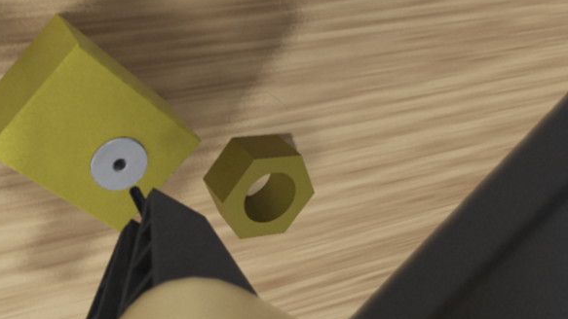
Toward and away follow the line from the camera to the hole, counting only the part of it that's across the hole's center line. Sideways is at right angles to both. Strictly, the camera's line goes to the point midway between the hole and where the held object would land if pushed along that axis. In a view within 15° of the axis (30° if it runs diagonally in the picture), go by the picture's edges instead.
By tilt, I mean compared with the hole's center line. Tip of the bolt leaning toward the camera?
No
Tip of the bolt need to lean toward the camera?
Yes
